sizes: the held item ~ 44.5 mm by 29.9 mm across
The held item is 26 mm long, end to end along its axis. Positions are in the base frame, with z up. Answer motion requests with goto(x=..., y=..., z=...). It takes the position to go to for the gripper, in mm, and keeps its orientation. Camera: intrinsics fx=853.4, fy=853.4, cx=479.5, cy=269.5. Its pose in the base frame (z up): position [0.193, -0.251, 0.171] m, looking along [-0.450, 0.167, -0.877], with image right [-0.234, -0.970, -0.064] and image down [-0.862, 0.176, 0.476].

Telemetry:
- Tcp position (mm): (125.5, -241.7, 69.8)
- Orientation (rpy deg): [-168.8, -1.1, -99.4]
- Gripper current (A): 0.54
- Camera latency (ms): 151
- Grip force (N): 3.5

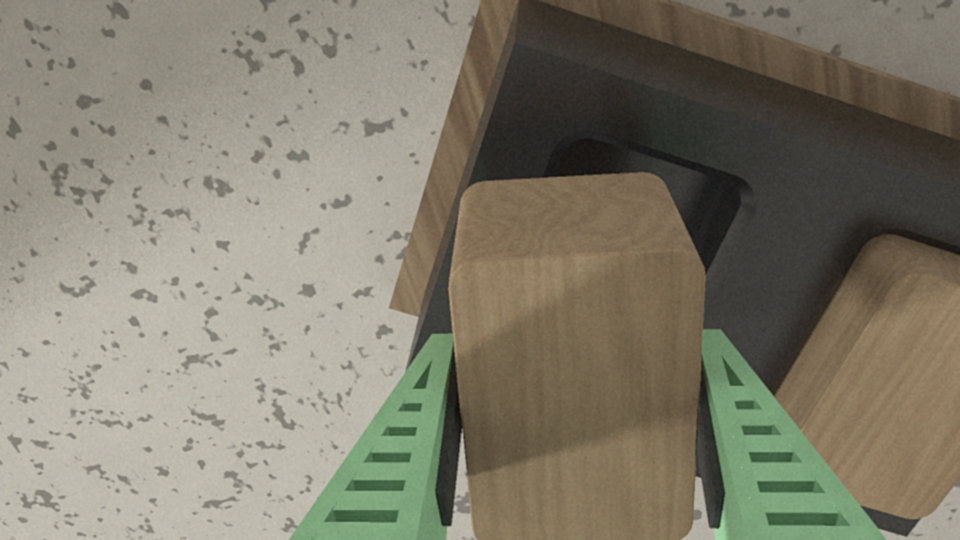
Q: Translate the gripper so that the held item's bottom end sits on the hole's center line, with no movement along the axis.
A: goto(x=120.9, y=-248.7, z=69.8)

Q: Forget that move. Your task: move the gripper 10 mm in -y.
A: goto(x=125.5, y=-251.7, z=69.8)
